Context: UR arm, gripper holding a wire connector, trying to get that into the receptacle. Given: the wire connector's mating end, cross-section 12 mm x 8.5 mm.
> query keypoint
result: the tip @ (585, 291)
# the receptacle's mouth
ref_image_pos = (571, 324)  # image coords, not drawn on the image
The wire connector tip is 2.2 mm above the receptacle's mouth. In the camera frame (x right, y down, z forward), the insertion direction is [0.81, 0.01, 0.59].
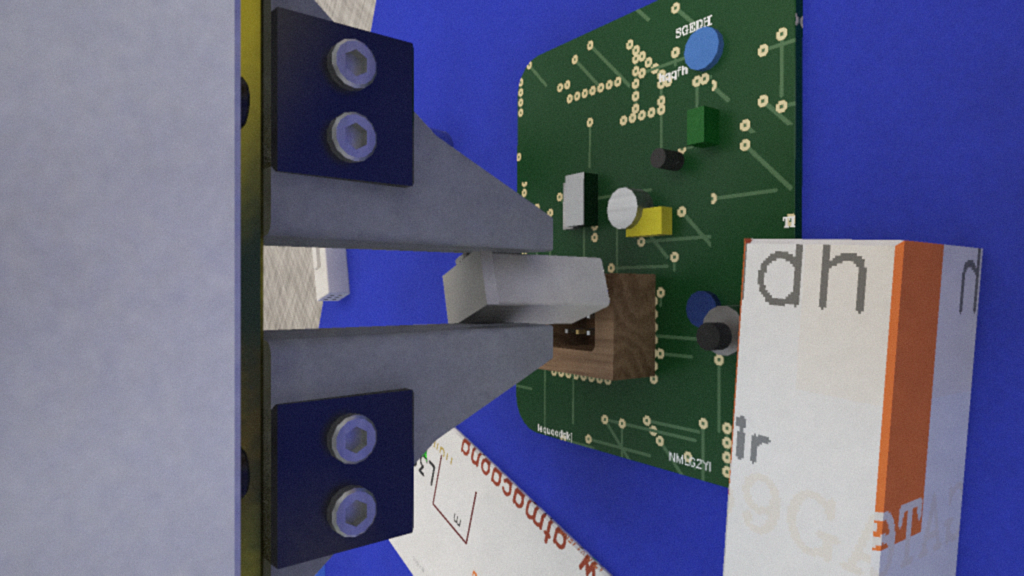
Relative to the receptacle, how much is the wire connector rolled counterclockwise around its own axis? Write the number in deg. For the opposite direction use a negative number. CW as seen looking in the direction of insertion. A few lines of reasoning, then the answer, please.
Across its tip, its midline runs from (581, 268) to (590, 315)
Matched to the receptacle, that would run from (586, 267) to (585, 316)
So it's rolled about 18° counterclockwise
So: 18

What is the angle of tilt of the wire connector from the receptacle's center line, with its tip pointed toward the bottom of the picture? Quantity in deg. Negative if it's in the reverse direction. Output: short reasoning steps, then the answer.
Tip at (585, 291)
20 mm back along its center line: (484, 289)
If it were straight, that would be at (490, 291)
The difference has a component of 1.8 px toward the top of the picture
At about 6.39 px/mm, that's 1.8 / 6.39 = 0.3 mm
Its rear end leans asin(0.3 / 20) = 1° that way, so its tip points toward the bottom of the picture
So: 1

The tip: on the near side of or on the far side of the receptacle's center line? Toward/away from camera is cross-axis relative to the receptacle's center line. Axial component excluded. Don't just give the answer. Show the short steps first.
Tip at (585, 291), receptacle at (571, 324)
Gap along the axis ≈ 2.2 mm
Pushed straight in, it lands at (595, 291)
Its miss has a component of 24.7 px to the near side
Scale that way ≈ 3.77 px/mm
Offset = 24.7 / 3.77 = 6.6 mm
So: near side

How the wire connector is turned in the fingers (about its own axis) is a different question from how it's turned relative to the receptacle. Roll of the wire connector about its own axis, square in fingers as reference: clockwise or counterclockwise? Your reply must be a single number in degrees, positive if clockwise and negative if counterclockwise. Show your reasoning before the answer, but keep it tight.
Across its tip, its midline runs from (581, 268) to (590, 315)
Square in the fingers, that would run from (586, 267) to (585, 316)
So it's rolled about 18° counterclockwise
So: -18

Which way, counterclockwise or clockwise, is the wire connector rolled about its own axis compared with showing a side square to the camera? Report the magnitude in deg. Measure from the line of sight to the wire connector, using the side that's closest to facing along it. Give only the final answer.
19° counterclockwise

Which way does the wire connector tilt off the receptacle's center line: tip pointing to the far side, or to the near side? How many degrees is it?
5° to the near side

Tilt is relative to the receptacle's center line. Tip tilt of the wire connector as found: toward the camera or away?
As found, the tip is tilted 5° toward the camera.
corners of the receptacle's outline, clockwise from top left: (549, 298), (595, 299), (594, 352), (548, 346)
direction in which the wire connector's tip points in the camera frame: [0.86, 0.02, 0.51]
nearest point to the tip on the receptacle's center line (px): (562, 324)
